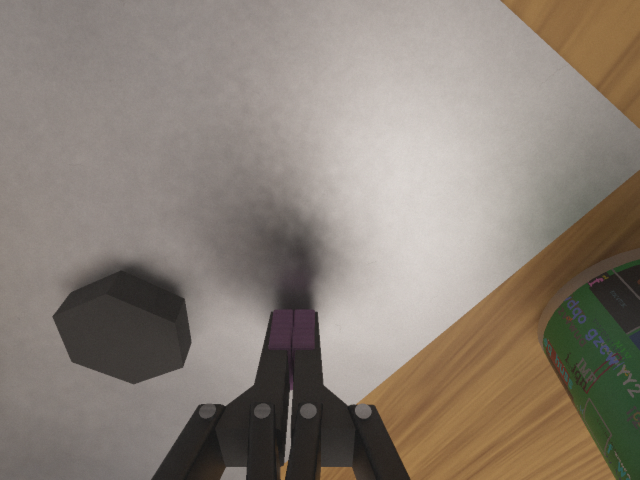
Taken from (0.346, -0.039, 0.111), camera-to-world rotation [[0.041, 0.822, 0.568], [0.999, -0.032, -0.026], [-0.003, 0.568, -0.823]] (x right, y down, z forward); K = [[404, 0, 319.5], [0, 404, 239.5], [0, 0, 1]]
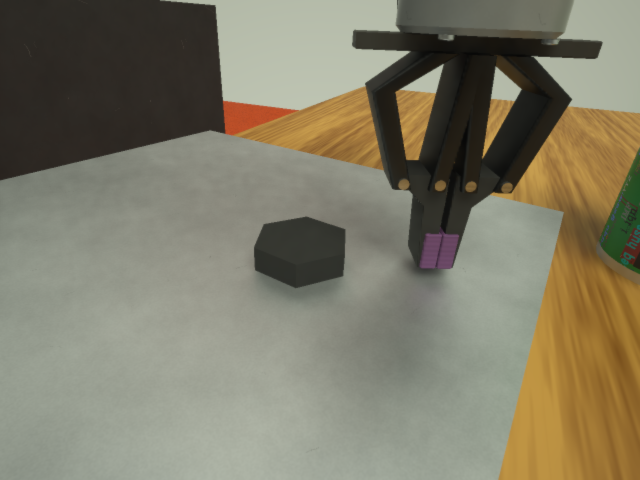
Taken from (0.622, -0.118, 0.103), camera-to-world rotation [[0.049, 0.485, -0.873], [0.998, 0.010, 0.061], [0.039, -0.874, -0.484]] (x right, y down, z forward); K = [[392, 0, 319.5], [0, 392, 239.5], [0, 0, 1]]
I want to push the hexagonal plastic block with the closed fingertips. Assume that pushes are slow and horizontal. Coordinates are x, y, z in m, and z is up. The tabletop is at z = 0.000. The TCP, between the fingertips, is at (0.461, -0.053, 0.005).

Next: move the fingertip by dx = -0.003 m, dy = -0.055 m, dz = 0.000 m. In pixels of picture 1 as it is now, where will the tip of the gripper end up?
(149, 328)

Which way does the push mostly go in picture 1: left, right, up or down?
left

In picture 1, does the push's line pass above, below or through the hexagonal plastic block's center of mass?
Through it

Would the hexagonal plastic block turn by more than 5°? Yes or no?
No
